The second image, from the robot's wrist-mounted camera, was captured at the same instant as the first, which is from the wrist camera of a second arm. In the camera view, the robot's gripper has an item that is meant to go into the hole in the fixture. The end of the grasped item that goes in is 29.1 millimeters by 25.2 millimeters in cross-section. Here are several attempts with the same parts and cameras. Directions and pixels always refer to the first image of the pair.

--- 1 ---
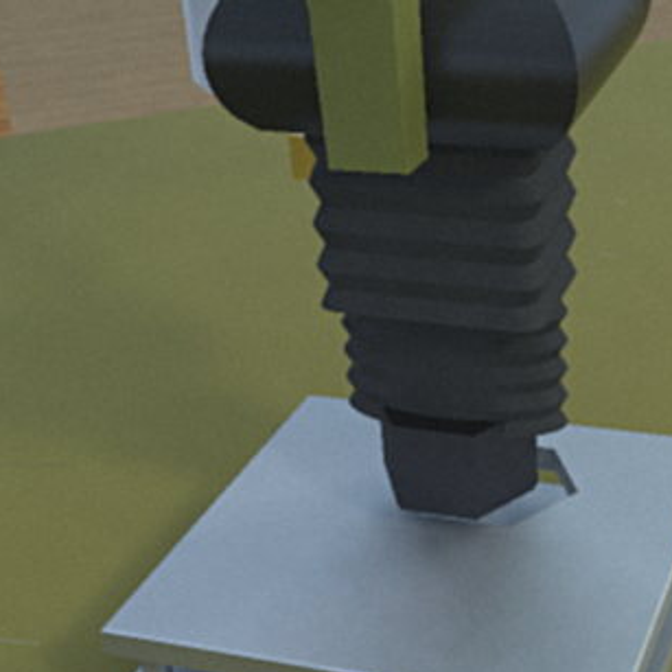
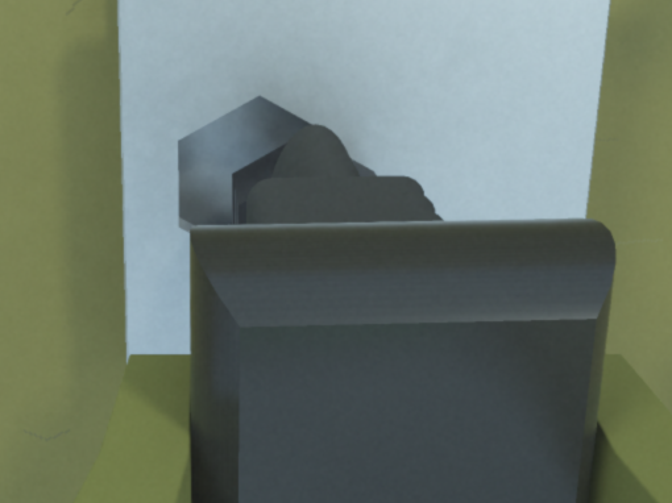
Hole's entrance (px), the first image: [489, 480]
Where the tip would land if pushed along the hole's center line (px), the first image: [460, 498]

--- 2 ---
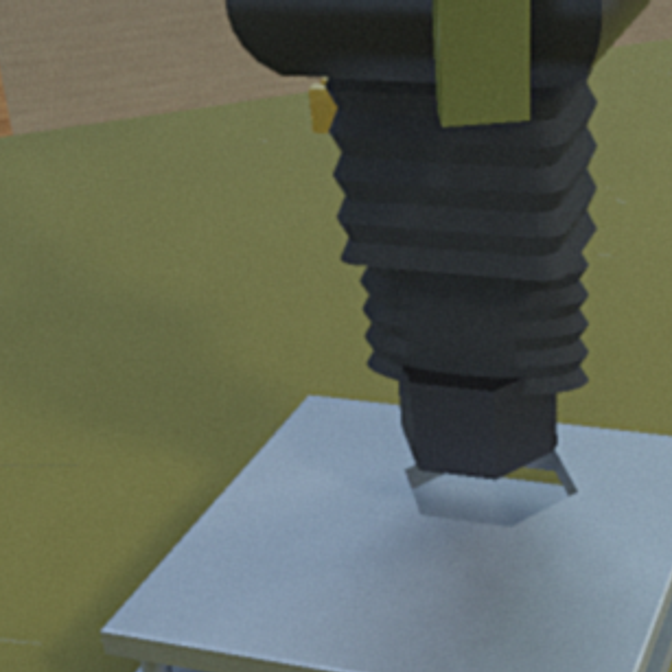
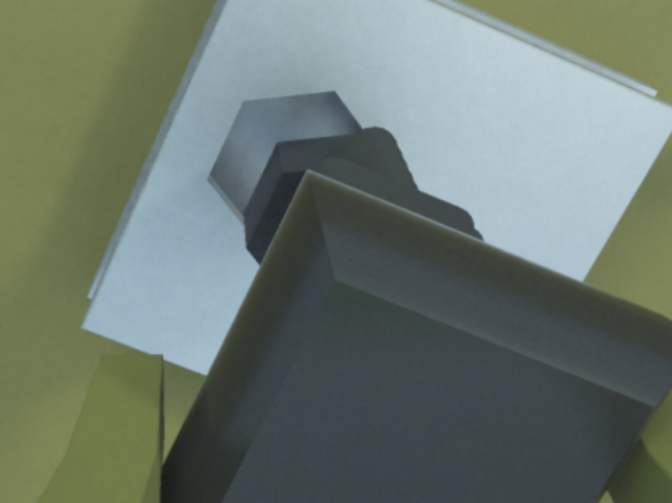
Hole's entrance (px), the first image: [489, 480]
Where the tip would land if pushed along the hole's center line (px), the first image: [480, 493]

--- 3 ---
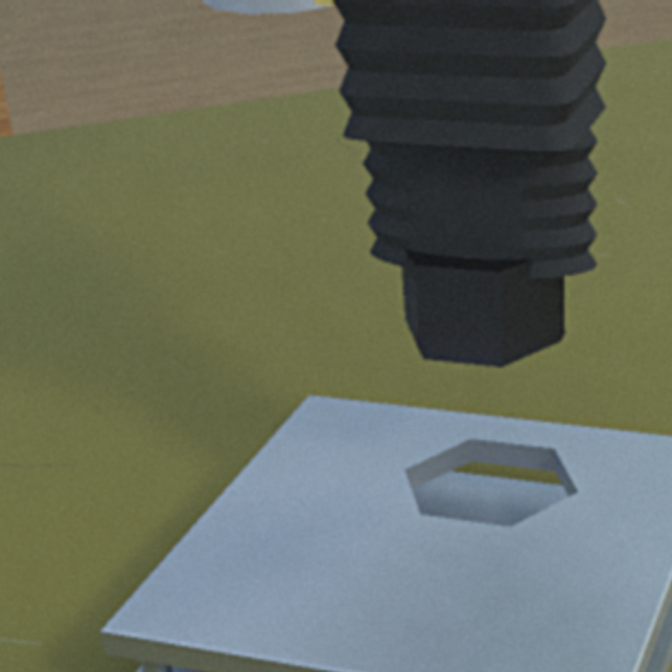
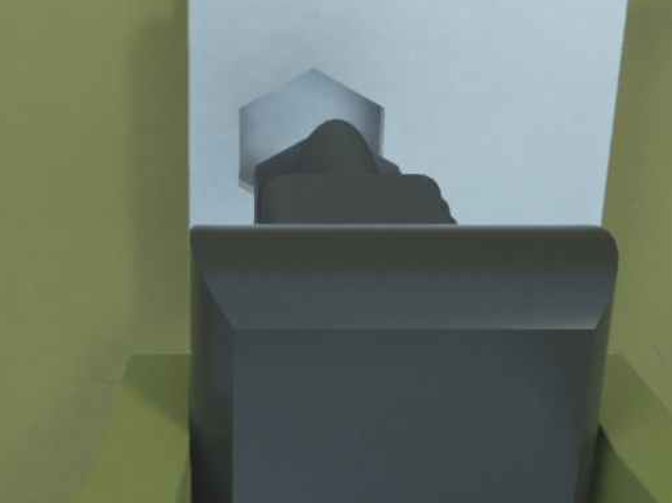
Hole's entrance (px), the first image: [489, 480]
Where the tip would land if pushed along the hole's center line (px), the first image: [489, 480]

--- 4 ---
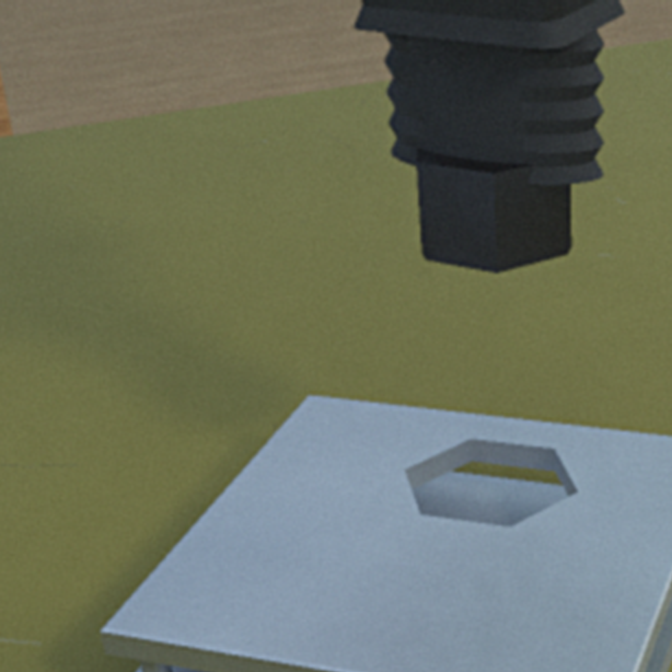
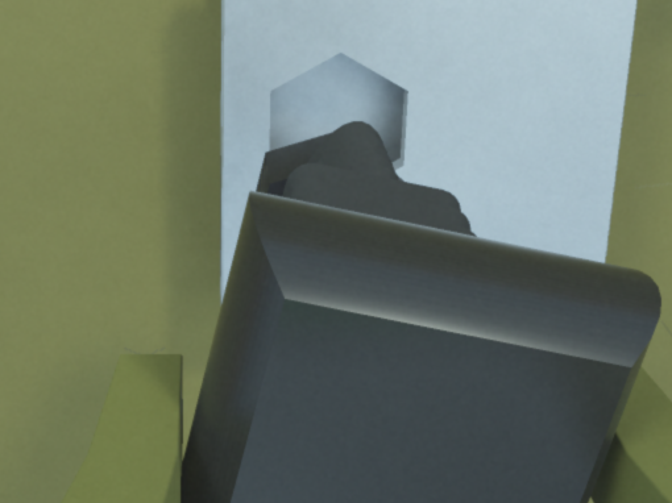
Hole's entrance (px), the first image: [489, 480]
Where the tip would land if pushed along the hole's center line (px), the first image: [503, 462]
